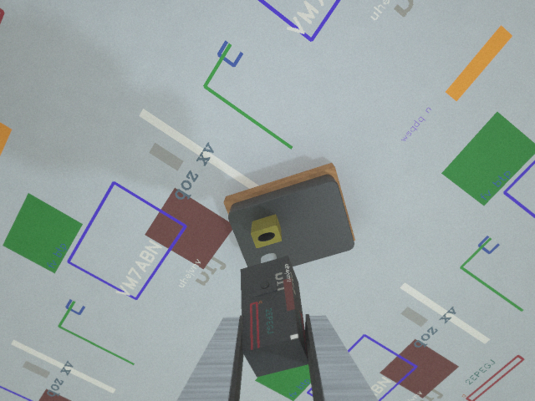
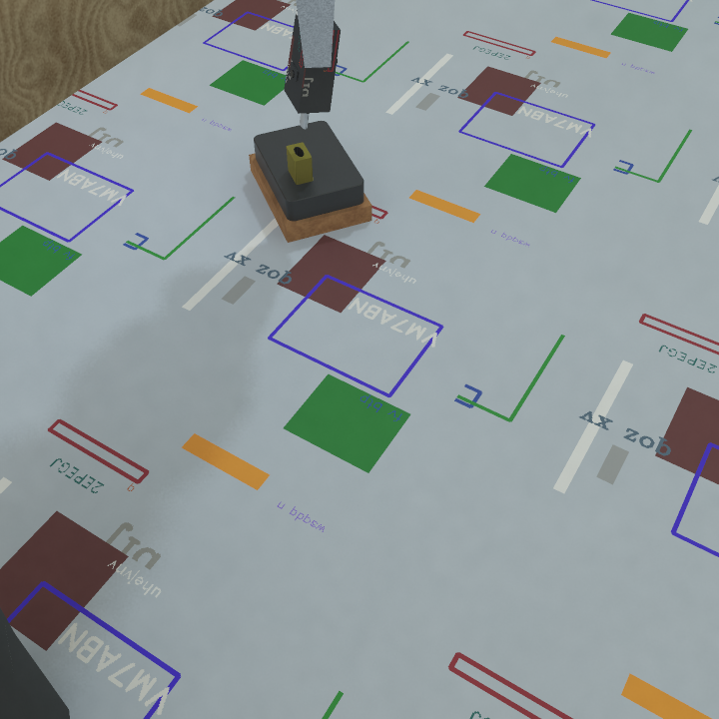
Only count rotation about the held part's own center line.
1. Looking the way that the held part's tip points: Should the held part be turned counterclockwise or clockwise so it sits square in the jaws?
clockwise

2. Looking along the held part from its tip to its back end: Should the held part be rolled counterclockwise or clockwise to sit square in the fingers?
counterclockwise
